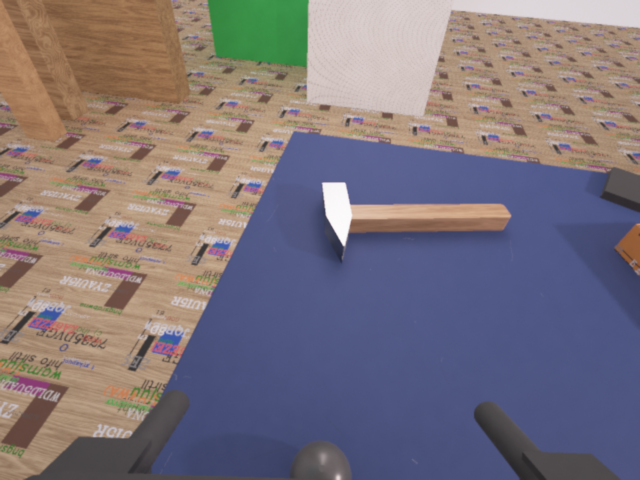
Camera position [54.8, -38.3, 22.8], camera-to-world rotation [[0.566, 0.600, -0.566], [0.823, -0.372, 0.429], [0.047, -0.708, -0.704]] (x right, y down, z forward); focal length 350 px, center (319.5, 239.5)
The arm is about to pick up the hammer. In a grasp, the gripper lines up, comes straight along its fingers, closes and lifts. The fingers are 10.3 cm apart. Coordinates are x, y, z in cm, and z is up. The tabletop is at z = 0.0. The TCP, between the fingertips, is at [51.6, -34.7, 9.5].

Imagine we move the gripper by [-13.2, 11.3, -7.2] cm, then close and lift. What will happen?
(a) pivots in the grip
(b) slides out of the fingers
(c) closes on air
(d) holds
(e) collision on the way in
b

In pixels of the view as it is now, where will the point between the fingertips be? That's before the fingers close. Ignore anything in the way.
[342, 229]

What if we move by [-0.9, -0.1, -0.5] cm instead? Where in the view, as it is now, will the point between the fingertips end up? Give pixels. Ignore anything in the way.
[316, 392]

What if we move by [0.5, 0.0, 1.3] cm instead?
[344, 404]

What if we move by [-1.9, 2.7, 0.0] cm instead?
[357, 330]

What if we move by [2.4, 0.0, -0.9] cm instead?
[372, 478]

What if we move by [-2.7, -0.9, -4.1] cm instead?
[277, 400]

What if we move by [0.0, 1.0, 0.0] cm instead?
[354, 391]

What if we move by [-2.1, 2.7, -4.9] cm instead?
[343, 377]
